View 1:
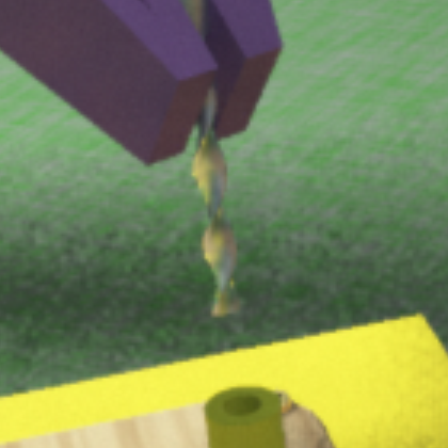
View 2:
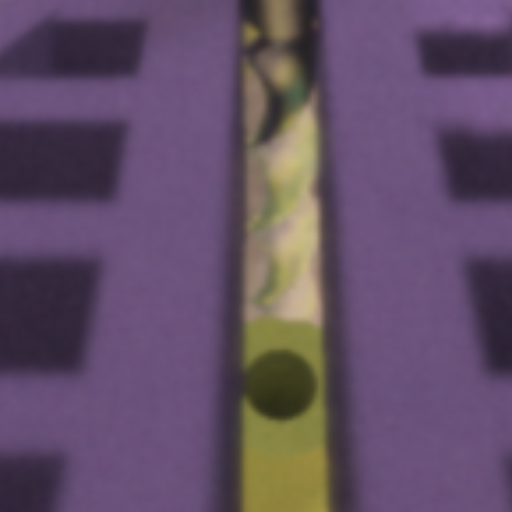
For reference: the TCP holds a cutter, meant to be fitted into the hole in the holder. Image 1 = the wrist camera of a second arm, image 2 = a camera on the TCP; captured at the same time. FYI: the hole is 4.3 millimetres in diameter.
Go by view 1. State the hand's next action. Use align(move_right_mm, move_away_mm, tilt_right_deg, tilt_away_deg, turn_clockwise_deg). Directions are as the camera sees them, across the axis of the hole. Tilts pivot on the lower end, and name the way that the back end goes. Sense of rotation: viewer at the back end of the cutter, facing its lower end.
align(0.4, -0.3, 0, 0, 0)
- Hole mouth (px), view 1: [242, 405]
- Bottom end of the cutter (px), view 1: [227, 310]
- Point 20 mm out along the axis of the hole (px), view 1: [223, 243]
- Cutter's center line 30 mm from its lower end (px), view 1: [194, 48]
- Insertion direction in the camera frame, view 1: [0.06, 0.90, 0.44]
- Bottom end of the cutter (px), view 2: [282, 304]
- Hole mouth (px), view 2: [280, 384]
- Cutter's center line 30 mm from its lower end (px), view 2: [279, 22]
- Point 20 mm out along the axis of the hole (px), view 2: [278, 229]
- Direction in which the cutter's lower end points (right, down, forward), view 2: [0.04, 0.64, 0.77]
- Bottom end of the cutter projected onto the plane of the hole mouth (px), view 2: [283, 392]
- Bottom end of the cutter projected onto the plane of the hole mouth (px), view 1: [238, 404]
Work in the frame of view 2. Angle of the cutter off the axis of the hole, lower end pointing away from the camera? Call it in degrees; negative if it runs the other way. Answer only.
0.4
